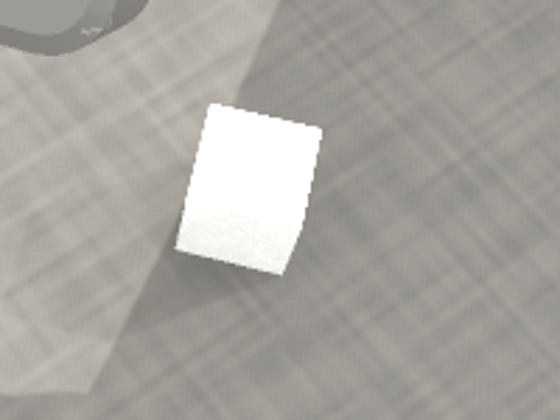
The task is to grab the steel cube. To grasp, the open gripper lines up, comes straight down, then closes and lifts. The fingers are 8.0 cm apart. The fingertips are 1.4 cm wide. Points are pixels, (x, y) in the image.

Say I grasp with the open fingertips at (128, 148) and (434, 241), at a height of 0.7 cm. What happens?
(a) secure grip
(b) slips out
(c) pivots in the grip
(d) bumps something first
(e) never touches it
a
